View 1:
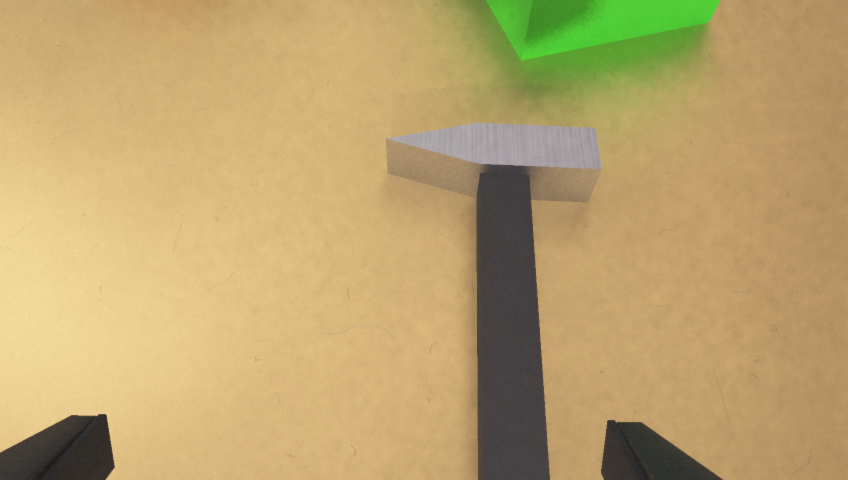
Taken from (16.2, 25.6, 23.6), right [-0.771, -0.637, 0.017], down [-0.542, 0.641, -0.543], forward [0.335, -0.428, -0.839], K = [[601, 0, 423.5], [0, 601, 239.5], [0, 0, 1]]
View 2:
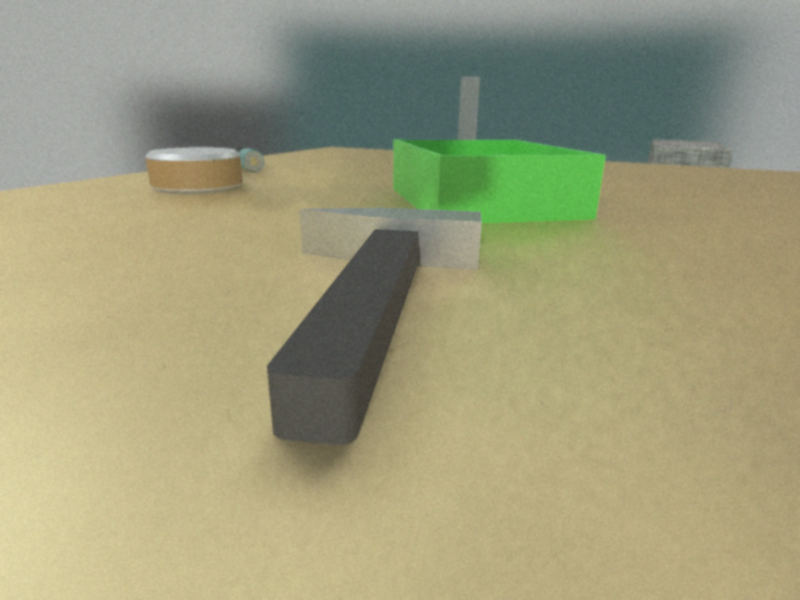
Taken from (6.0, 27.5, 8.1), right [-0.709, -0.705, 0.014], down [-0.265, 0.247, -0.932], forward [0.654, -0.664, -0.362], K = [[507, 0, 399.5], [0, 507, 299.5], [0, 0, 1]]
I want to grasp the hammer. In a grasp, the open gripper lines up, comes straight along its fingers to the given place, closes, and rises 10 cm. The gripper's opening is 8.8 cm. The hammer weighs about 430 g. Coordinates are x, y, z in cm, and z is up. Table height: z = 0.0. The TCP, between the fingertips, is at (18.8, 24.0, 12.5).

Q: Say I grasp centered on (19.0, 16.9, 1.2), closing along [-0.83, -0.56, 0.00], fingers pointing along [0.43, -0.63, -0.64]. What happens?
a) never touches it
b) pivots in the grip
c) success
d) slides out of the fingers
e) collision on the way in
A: b
